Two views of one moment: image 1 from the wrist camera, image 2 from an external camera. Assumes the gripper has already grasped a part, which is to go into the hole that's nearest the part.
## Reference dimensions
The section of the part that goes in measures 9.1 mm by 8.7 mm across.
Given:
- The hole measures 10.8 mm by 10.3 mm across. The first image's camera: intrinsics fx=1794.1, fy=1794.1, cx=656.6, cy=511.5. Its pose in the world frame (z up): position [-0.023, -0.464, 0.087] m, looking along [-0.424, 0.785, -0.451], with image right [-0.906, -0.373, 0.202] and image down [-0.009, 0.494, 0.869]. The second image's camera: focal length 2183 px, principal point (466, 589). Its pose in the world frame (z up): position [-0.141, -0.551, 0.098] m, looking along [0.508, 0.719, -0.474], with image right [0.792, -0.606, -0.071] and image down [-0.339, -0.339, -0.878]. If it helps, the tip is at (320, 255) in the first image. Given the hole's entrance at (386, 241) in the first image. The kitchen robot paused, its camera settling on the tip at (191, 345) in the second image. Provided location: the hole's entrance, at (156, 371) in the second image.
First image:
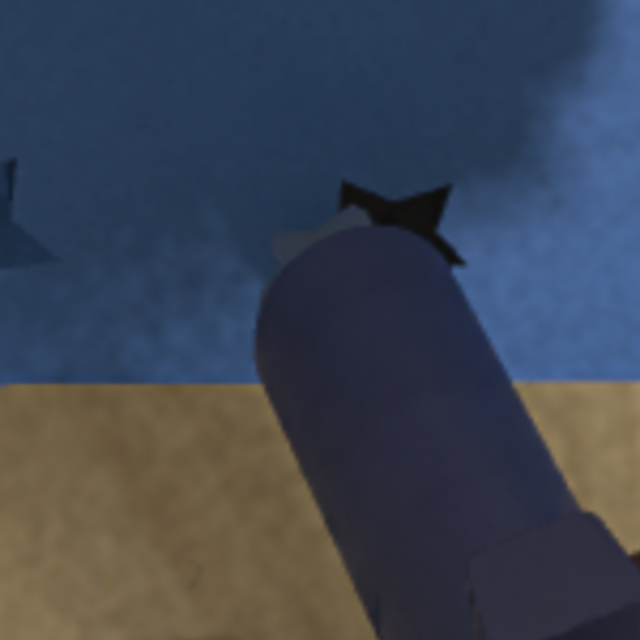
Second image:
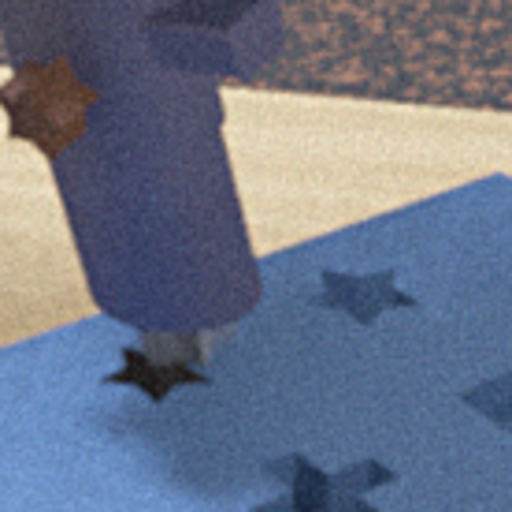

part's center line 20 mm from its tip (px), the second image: (138, 160)

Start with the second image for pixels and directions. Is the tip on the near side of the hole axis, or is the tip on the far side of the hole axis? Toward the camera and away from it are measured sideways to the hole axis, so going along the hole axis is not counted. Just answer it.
far side

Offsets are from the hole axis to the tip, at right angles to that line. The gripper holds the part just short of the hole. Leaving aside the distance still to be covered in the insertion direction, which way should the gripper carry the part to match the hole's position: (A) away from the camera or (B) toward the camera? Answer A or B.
B
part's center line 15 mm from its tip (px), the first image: (416, 448)
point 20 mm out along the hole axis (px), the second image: (151, 173)
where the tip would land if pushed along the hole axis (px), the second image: (192, 357)
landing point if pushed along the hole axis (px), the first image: (317, 241)

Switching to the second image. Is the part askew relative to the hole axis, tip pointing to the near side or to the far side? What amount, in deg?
far side, 4°

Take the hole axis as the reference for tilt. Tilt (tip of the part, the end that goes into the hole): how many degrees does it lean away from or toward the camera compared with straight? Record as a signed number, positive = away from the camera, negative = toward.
4°

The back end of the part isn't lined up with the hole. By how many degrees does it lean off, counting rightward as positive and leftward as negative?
-13°

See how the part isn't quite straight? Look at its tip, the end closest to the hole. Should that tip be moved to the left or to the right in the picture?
Left

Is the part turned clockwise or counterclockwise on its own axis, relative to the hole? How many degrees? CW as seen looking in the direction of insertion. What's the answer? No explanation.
counterclockwise, 17°

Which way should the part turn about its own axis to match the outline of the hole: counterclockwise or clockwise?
clockwise
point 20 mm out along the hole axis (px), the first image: (448, 491)
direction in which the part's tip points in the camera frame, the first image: [-0.44, -0.77, 0.46]

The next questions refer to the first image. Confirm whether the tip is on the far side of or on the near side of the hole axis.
near side

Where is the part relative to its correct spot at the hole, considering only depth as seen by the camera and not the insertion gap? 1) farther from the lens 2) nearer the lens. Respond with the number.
2
